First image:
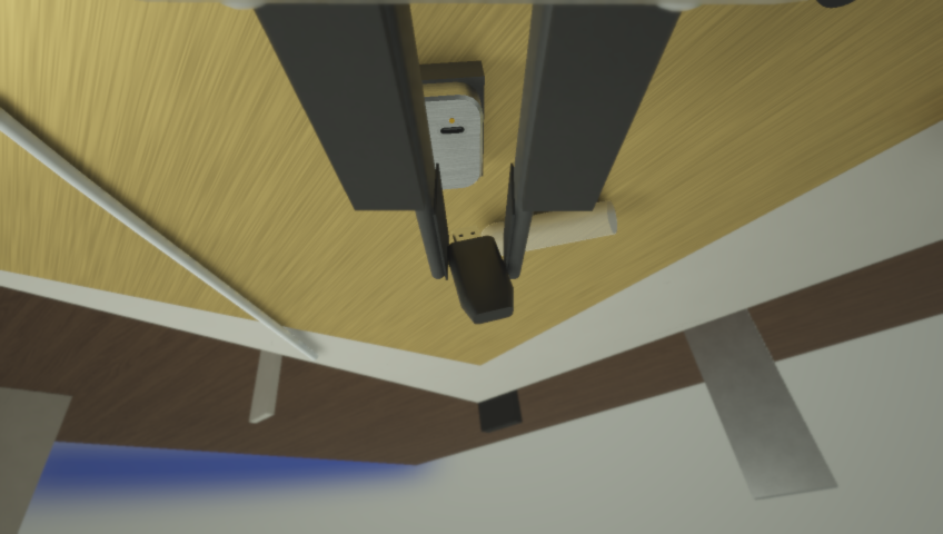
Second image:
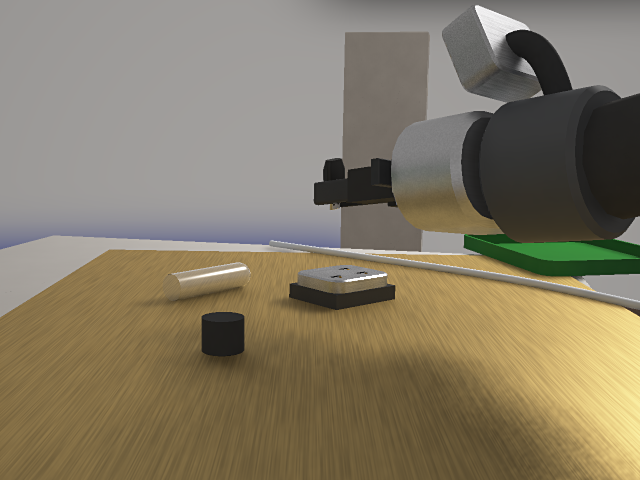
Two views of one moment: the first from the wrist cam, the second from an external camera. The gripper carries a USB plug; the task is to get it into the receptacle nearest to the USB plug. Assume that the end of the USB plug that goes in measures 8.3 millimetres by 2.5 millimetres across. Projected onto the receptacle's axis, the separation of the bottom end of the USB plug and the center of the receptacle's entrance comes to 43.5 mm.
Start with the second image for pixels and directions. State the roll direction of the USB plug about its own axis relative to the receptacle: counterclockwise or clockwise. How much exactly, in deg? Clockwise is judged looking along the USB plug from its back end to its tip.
0°

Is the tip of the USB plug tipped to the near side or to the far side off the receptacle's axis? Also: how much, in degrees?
9° to the far side

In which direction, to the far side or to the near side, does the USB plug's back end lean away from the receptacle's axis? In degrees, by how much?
9° to the near side

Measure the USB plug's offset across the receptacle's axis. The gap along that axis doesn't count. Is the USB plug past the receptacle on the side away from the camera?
Yes

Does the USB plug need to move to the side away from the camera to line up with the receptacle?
No
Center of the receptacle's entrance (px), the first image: (452, 130)
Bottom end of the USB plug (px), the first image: (464, 229)
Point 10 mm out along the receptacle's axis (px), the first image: (454, 149)
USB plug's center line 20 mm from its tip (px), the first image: (481, 280)
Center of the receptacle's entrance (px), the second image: (335, 276)
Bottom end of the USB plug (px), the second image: (334, 208)
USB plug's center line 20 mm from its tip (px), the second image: (334, 178)
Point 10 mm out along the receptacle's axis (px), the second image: (336, 261)
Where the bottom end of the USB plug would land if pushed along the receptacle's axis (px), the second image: (333, 275)
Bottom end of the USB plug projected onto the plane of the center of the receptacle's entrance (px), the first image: (452, 135)

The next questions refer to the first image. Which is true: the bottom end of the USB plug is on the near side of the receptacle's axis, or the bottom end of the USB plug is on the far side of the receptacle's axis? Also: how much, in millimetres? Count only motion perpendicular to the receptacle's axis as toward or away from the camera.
2.3 mm to the far side

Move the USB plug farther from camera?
No
